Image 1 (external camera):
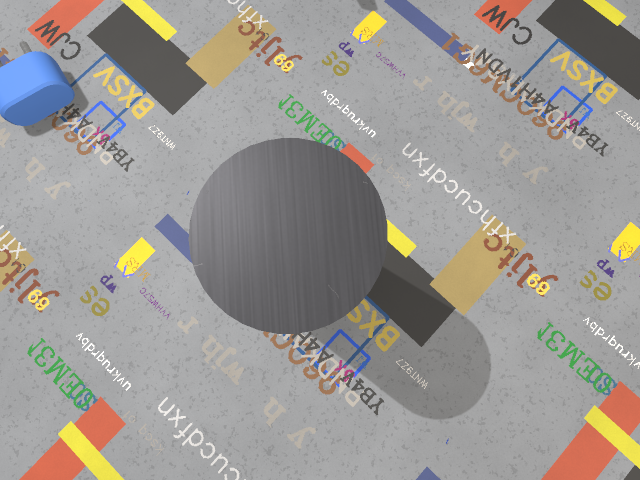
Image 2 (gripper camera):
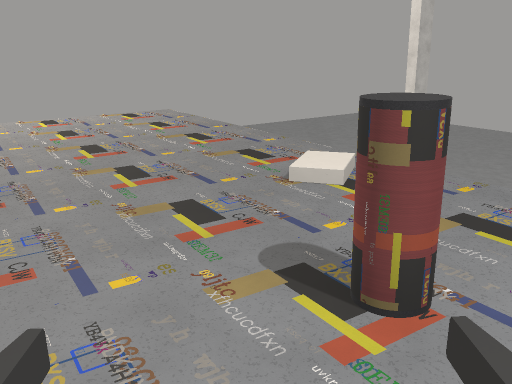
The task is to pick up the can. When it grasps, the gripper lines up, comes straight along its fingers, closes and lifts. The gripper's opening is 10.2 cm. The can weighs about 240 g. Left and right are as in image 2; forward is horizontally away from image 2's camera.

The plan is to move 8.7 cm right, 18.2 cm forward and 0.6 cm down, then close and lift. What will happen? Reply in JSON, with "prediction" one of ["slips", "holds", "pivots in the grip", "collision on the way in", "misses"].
{"prediction": "holds"}
